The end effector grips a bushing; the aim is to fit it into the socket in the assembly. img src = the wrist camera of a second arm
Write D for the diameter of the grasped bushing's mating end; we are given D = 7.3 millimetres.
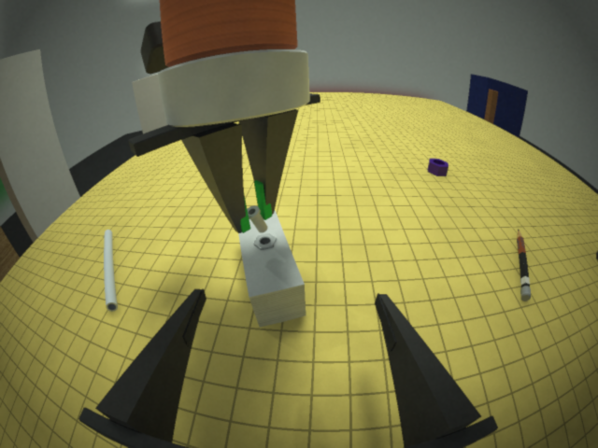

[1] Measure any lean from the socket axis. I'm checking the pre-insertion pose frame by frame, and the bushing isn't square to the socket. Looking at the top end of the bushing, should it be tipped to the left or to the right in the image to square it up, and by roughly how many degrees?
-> To the right, about 16°
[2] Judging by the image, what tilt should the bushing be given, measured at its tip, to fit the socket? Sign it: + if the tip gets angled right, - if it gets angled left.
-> -16°
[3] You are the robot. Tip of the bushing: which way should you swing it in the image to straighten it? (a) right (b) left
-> b
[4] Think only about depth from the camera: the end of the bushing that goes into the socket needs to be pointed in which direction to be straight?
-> Toward the camera
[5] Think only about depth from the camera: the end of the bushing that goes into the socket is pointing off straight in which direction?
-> Away from the camera
